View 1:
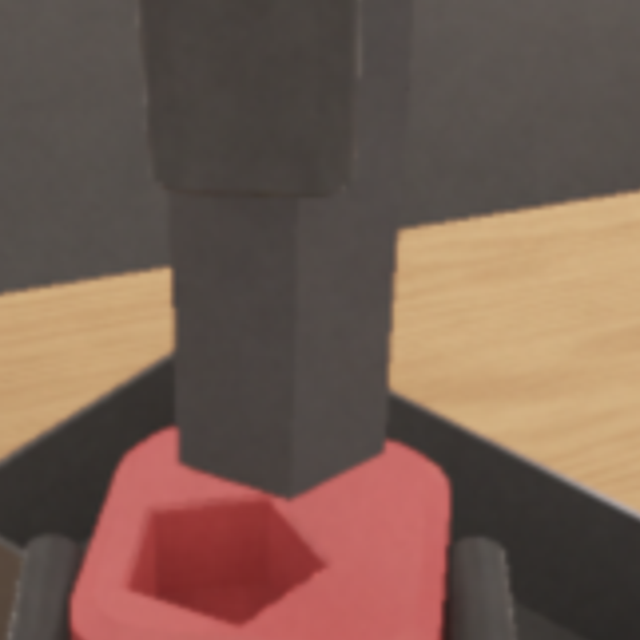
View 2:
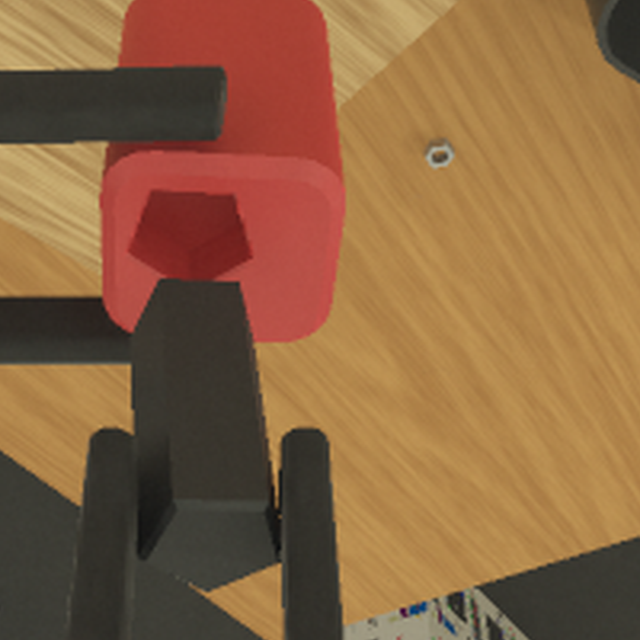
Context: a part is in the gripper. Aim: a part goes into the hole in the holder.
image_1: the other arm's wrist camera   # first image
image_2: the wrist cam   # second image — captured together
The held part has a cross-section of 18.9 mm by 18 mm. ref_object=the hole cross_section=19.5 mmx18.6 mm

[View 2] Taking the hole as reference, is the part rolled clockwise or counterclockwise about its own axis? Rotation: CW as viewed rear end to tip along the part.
Clockwise
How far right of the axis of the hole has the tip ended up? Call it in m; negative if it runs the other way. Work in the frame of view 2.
0.0010
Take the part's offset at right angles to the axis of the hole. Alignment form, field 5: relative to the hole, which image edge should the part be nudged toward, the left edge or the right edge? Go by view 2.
Left edge
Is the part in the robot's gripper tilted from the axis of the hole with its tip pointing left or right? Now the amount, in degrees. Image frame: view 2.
Left, 4.7°
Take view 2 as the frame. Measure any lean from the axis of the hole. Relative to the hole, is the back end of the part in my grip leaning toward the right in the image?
Yes
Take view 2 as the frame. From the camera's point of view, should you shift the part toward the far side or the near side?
The near side
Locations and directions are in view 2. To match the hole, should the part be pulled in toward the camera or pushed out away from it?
Pulled in
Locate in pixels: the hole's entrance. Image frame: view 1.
x=223, y=553
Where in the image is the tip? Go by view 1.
x=277, y=449
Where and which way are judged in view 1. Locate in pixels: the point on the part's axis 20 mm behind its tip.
x=280, y=247
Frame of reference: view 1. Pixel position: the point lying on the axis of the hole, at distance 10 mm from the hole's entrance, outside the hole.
x=220, y=471
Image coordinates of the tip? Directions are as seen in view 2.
x=193, y=319
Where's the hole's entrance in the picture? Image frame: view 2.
x=190, y=240
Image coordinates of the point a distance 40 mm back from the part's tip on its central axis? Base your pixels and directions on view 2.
x=212, y=521
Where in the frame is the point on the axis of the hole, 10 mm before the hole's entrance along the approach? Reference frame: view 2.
x=188, y=280
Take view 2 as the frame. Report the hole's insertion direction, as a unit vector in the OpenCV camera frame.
[0.01, -0.73, 0.68]
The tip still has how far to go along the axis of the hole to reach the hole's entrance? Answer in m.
0.0125 m
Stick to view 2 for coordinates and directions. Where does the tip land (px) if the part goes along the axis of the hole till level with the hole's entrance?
x=195, y=268
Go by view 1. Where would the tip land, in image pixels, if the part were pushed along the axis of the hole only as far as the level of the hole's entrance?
x=277, y=551
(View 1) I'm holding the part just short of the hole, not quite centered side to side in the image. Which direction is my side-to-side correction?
Leftward.
